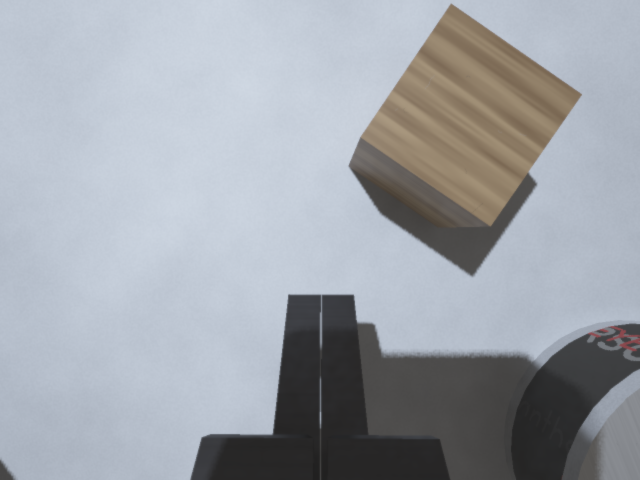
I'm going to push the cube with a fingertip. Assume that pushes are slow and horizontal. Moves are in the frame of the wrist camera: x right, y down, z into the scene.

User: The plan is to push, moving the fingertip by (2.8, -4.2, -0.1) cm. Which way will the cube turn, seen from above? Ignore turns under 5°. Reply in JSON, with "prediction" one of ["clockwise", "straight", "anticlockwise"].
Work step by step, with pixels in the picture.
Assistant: The push goes from (321, 321) to (423, 170).
In the picture, it goes mostly up.
The center of mass is at (443, 136). Projected to the push's height, it's at (455, 127).
The push's line passes through the center of mass.
Pushing up, through the center of mass, slides it with almost no turn.
Answer: {"prediction": "straight"}
